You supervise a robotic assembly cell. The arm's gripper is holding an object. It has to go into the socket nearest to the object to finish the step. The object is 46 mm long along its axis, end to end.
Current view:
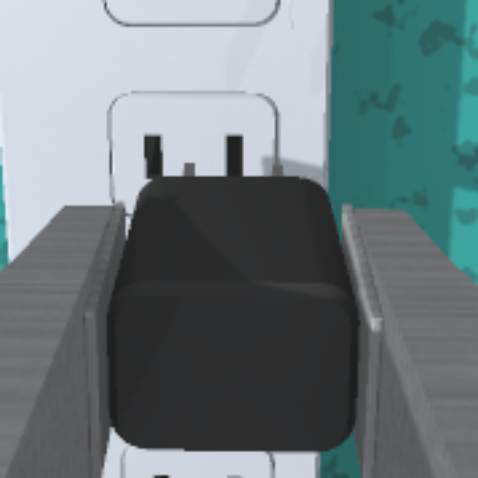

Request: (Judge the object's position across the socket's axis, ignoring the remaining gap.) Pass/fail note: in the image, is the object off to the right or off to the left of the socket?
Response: Off to the right

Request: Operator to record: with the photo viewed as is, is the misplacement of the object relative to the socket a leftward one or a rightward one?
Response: Rightward

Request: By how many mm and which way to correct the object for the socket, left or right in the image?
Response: 6 mm left

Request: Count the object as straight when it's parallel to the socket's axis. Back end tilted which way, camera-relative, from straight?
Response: Toward the camera.

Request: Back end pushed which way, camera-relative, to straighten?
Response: Away from the camera.
